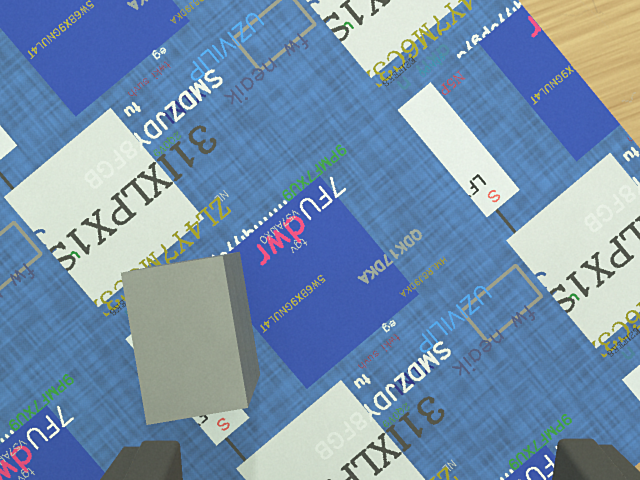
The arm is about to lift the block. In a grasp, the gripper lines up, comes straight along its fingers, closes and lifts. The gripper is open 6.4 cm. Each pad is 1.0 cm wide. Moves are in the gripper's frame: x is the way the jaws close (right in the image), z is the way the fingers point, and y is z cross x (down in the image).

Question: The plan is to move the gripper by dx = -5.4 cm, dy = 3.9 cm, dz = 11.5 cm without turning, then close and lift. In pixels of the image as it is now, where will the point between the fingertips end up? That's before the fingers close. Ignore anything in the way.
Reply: (204, 352)

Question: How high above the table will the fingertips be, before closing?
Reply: 2.6 cm

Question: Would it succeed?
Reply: Yes
